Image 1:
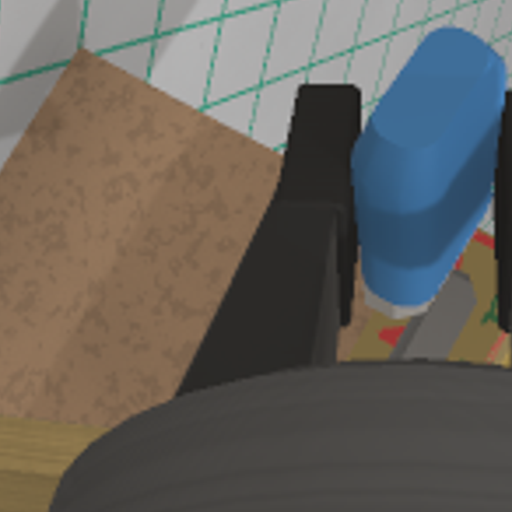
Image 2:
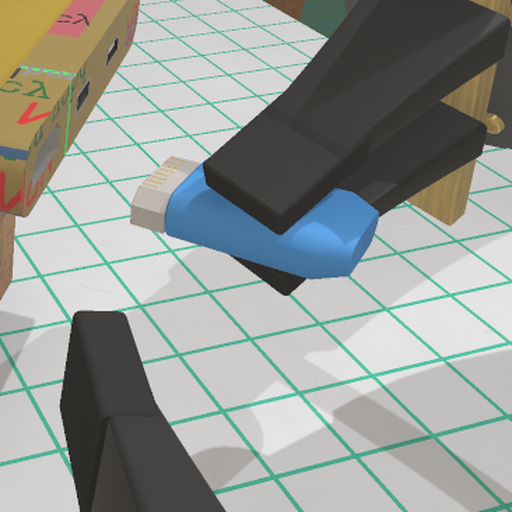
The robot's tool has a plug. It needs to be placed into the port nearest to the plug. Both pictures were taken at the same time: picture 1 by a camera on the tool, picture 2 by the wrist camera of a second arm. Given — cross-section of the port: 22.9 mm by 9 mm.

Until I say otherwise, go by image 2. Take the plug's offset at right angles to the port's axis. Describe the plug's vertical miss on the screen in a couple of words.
Too far down
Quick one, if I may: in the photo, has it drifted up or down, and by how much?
Down, 3.1 mm
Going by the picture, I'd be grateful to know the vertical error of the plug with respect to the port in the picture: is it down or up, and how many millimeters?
Down, 3.1 mm
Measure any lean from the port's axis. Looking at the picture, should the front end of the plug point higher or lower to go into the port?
lower
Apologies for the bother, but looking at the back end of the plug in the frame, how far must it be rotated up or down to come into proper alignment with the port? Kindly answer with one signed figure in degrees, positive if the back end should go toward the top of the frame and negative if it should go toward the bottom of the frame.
+4°
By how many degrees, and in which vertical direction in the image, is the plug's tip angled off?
4° up
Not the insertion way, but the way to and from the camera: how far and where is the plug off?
6.4 mm too close to the camera
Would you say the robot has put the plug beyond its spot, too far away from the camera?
No
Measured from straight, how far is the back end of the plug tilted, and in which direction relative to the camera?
15°, toward the camera
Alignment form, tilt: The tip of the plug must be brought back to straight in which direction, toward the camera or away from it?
The tip must be brought back 15° toward the camera.
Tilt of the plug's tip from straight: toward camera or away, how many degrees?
Away, 15°
